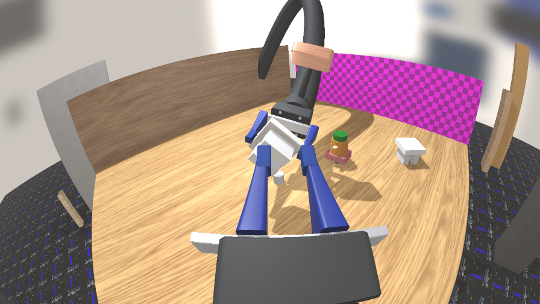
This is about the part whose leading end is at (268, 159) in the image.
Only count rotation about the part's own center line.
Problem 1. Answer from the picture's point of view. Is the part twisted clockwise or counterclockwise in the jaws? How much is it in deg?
clockwise, 28°

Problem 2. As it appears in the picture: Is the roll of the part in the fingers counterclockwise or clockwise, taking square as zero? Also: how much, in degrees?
clockwise, 28°
